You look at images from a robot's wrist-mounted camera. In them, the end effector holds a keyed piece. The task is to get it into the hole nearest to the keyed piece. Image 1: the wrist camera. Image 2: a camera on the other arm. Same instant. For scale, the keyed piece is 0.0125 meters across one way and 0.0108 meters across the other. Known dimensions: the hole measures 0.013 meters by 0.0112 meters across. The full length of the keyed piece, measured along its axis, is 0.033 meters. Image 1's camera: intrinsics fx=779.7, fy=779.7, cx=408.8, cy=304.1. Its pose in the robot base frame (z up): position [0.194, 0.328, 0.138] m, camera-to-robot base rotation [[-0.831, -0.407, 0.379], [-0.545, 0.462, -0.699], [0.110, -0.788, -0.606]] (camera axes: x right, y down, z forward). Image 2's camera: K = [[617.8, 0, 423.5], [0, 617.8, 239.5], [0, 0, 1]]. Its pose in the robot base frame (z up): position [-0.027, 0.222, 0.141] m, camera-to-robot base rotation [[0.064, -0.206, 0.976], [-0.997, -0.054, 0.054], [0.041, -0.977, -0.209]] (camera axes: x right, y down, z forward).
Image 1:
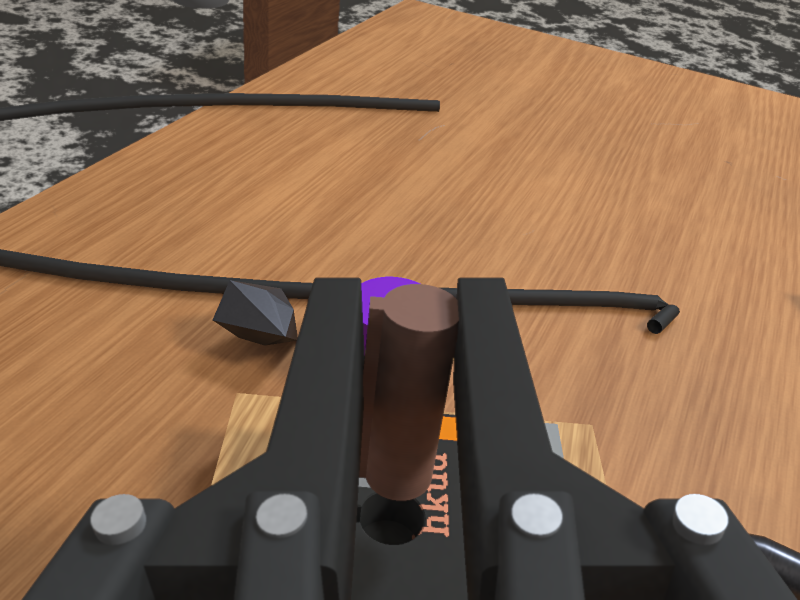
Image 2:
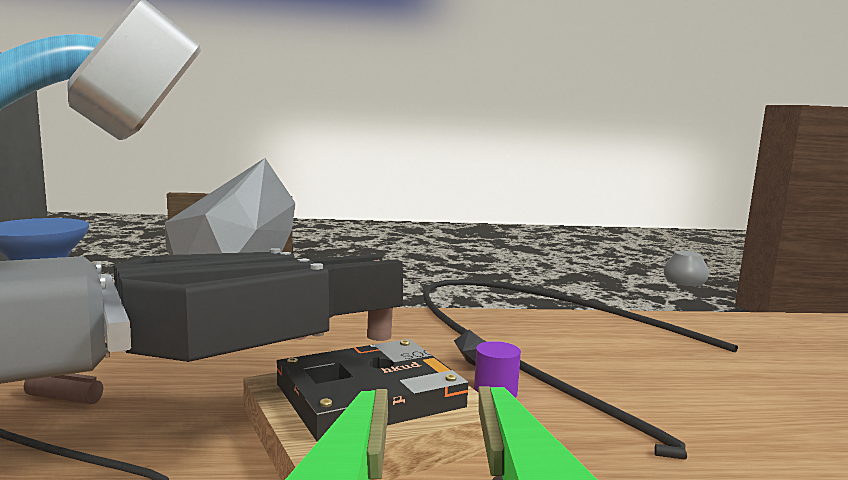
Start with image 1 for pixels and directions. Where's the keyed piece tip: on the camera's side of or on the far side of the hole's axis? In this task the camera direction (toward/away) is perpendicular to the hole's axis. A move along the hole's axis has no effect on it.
camera's side
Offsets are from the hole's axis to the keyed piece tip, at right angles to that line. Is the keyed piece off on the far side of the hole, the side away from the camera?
No
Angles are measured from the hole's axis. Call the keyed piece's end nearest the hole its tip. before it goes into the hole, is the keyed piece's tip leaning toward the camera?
yes
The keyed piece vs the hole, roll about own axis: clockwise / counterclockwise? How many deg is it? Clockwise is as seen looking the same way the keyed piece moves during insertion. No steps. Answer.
1 deg counterclockwise
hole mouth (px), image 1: [391, 516]
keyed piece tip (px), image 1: [398, 473]
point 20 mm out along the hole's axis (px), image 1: [404, 436]
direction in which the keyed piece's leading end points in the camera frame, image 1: [-0.11, 0.80, 0.58]
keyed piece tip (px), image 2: [379, 336]
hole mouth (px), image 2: [381, 363]
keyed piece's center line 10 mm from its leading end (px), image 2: [380, 315]
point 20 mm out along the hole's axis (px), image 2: [382, 321]
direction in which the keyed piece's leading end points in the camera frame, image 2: [-0.06, 0.98, 0.19]
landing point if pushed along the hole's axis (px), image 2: [378, 363]
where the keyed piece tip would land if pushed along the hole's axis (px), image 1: [390, 523]
